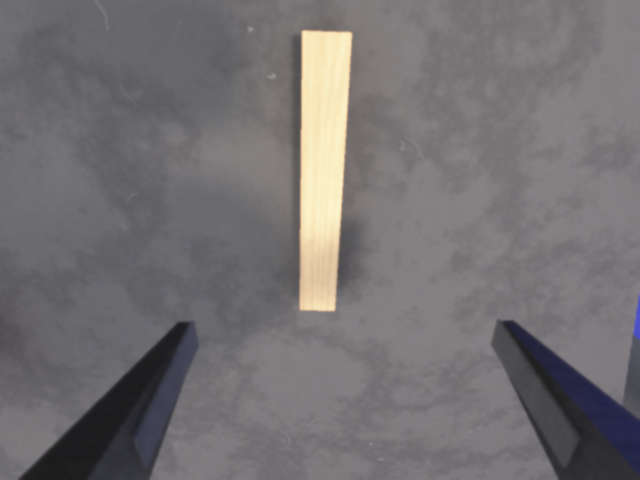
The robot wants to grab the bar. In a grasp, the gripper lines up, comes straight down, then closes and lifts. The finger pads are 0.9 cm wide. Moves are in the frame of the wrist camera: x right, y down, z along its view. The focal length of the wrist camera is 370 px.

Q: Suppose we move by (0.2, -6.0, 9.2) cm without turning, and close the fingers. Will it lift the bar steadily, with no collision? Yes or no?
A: Yes

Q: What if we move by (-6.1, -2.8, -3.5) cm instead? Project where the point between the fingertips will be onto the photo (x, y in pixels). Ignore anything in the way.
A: (41, 232)

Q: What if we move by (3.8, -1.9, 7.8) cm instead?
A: (410, 254)

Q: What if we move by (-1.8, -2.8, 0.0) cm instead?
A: (283, 235)

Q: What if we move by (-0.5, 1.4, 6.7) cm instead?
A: (323, 325)

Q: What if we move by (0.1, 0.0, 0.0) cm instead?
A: (347, 332)

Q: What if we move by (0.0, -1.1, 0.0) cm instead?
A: (344, 295)

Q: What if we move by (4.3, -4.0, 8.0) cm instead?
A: (418, 214)
